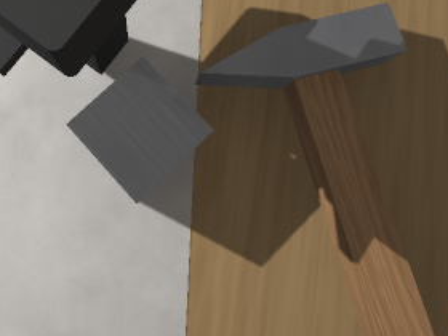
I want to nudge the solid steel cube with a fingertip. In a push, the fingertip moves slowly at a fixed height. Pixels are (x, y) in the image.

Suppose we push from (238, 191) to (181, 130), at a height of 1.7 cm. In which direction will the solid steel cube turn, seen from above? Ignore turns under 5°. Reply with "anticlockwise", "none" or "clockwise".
anticlockwise
